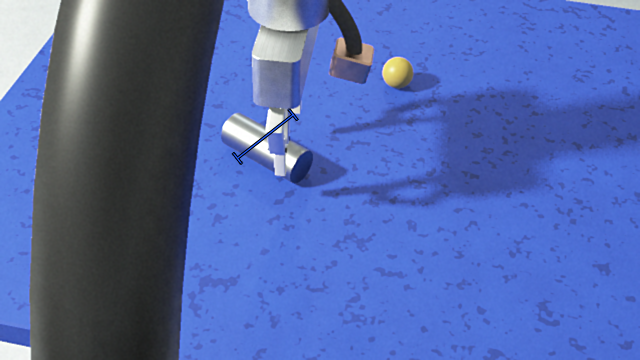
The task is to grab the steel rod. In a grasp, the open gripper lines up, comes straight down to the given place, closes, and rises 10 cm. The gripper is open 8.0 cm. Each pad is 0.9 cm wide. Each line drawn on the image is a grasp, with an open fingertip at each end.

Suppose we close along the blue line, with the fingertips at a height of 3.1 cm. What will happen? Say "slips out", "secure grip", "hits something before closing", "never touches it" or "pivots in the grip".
slips out
